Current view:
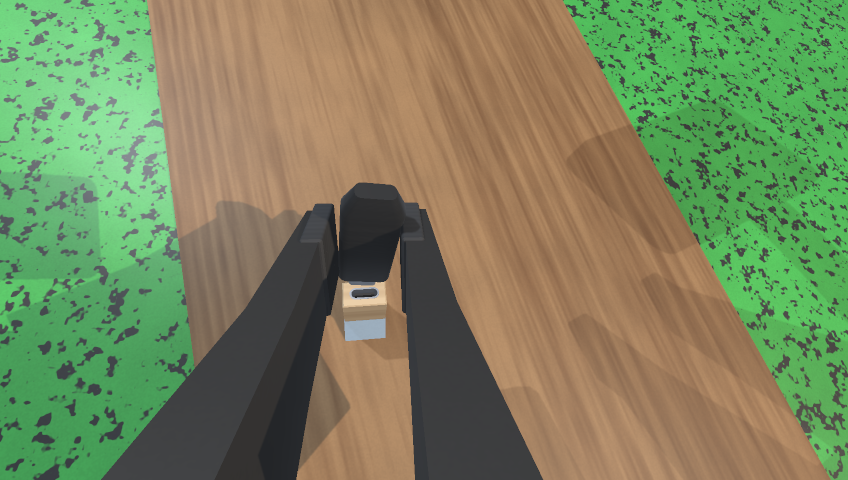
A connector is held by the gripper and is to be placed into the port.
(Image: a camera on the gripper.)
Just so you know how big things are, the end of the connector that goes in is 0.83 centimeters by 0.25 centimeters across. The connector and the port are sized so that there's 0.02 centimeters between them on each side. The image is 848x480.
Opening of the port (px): (364,293)
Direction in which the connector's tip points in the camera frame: [-0.20, 0.51, 0.84]
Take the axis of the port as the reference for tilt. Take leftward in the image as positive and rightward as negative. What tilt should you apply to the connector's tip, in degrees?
-4°
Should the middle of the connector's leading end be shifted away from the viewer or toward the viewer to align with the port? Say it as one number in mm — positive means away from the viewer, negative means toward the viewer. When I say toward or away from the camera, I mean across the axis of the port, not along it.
+1.1
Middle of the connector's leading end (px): (362,281)
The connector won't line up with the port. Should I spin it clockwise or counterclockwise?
Spin it 4° counterclockwise.
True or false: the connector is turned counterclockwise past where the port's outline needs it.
False
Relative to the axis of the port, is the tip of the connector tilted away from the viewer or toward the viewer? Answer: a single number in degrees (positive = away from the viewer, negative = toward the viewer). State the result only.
-1
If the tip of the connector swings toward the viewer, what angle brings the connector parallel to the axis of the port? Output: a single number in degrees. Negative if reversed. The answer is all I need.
-1
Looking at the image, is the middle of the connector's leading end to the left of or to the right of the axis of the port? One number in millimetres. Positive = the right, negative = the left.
-0.7
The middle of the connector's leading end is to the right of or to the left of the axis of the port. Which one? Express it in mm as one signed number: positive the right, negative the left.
-0.7
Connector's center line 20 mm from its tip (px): (367,250)
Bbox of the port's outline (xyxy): [351, 288, 377, 297]
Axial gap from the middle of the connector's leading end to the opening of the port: 12.1 mm
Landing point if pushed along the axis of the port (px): (362,296)
